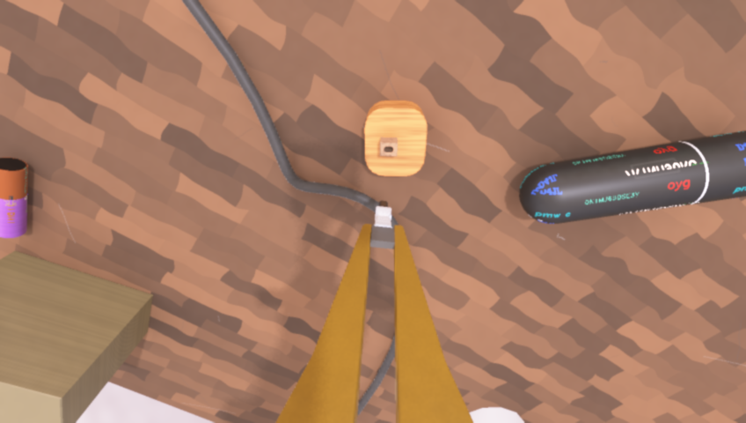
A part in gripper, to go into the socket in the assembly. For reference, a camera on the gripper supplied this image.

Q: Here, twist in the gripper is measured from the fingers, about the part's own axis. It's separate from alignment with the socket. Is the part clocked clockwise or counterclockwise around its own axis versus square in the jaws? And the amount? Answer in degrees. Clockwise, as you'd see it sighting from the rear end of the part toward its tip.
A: Hard to tell from this view: somewhere between 23 degrees clockwise and 5 degrees counterclockwise. I'd look again from closer, or from another side.
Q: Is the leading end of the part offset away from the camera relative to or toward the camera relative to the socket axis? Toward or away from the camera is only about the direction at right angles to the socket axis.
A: Away
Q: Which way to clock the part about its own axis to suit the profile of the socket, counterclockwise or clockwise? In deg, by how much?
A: Can't tell exactly from this view: probably between 16 degrees clockwise and 12 degrees counterclockwise. A closer look or another angle would help.
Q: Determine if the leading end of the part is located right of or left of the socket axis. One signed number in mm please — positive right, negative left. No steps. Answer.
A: -2
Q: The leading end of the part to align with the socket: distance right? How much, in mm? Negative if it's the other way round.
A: +2
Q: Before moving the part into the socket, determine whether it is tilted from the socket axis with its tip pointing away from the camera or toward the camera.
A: Away
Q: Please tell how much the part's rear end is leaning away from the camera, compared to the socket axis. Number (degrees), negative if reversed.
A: -5
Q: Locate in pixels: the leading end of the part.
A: [383, 203]
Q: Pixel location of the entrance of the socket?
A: [388, 149]
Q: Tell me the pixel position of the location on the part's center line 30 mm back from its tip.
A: [382, 233]
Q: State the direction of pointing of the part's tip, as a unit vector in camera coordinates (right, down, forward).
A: [0.04, -0.40, 0.92]
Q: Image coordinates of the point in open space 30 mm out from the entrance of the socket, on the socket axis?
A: [388, 174]
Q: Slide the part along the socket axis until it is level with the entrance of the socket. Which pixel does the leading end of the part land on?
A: [383, 189]
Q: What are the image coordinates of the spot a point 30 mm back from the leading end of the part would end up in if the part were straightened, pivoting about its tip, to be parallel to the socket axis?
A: [382, 239]
